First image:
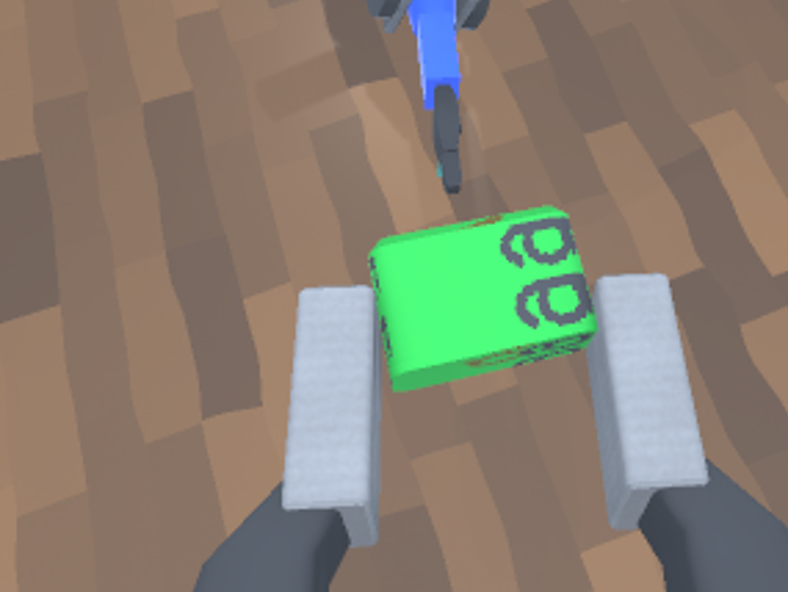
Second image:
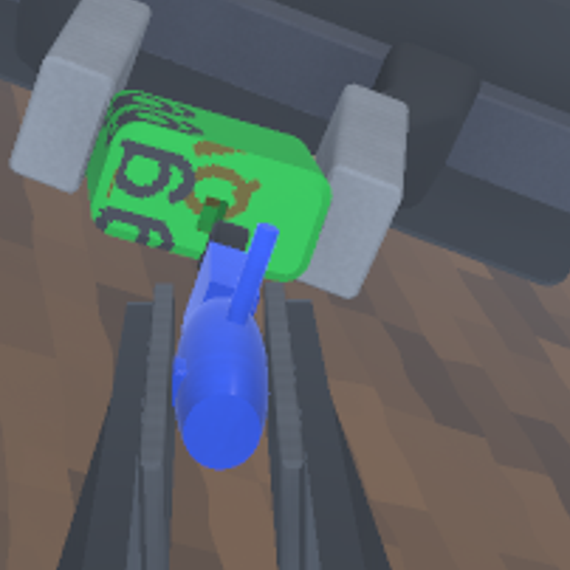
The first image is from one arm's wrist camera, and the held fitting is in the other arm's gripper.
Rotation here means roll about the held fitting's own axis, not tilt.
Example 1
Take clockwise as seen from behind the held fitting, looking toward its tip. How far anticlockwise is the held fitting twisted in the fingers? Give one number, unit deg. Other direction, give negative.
-19.0
